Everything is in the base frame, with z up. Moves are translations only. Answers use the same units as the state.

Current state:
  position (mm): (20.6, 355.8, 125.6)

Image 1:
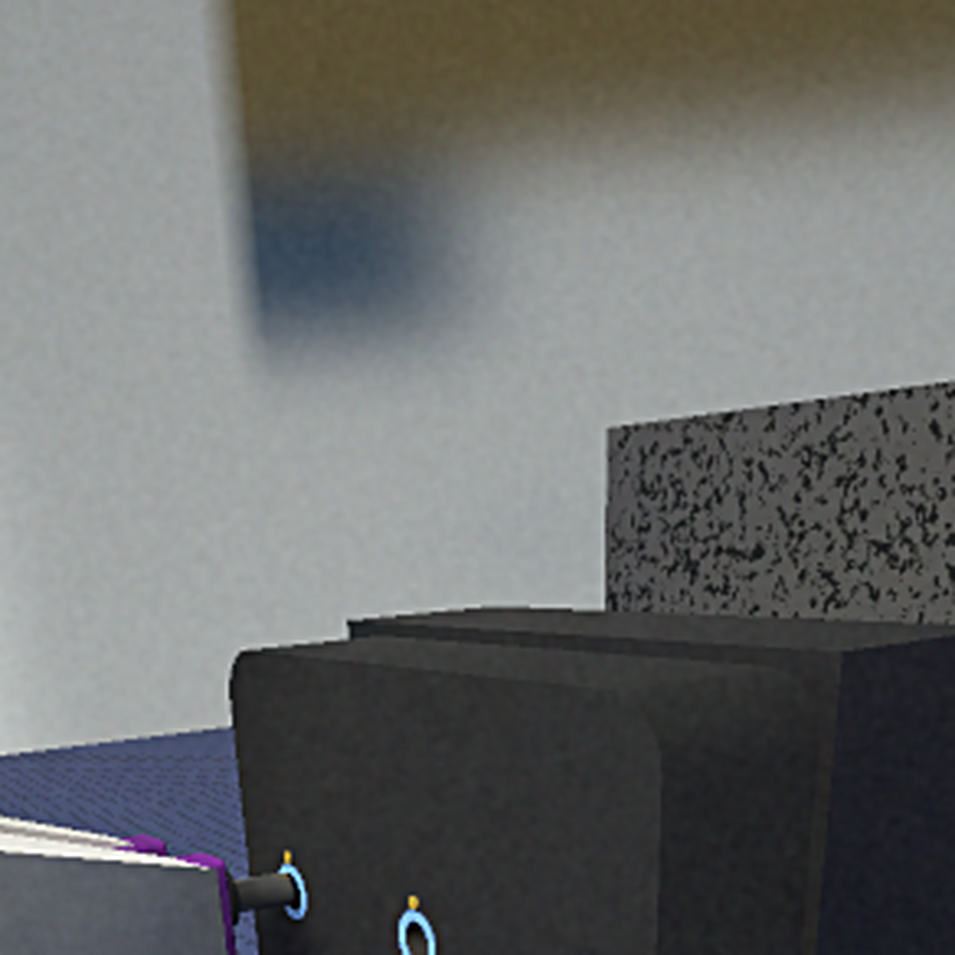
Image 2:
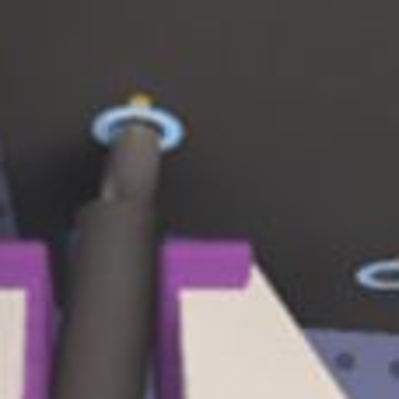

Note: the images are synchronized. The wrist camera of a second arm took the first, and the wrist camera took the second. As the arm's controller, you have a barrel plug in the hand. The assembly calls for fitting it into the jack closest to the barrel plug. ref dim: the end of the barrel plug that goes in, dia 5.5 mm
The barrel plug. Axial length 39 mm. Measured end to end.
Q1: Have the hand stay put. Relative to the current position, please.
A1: (0.0, 0.0, 0.0)
